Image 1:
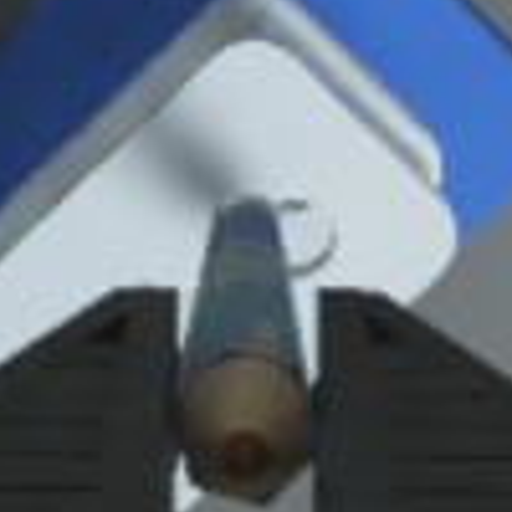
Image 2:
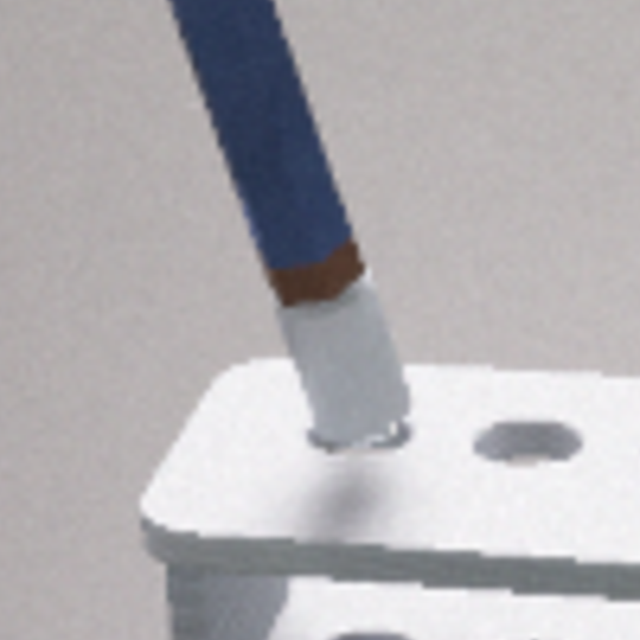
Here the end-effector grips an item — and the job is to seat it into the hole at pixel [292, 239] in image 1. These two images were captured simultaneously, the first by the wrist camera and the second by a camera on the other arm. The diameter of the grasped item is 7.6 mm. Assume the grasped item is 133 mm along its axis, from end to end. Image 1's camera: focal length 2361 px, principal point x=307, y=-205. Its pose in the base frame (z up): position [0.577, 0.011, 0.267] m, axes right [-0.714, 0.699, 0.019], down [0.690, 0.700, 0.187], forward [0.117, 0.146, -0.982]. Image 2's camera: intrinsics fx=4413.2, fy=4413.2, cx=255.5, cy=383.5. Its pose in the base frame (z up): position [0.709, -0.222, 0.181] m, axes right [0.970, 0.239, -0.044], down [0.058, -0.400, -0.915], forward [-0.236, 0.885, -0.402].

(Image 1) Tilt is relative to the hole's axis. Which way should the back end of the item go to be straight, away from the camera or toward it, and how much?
Away from the camera, 17 degrees.
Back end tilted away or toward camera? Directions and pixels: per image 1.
toward
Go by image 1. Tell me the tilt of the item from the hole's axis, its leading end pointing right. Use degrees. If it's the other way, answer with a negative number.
0
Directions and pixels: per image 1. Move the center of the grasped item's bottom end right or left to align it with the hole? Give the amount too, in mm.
right, 4.4 mm
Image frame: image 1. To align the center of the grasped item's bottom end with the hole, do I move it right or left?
right
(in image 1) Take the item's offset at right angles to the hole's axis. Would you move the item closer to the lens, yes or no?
No
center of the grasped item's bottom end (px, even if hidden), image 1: x=248, y=231
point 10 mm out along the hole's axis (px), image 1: x=294, y=277
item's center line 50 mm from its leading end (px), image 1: x=247, y=280
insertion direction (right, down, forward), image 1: [-0.02, -0.19, 0.98]
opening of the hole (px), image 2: x=359, y=432
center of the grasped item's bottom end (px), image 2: x=367, y=423
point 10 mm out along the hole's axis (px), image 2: x=354, y=311
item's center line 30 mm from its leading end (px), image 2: x=251, y=87
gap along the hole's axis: 2.9 mm
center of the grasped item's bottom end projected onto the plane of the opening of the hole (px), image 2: x=369, y=458
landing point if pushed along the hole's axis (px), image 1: x=248, y=220
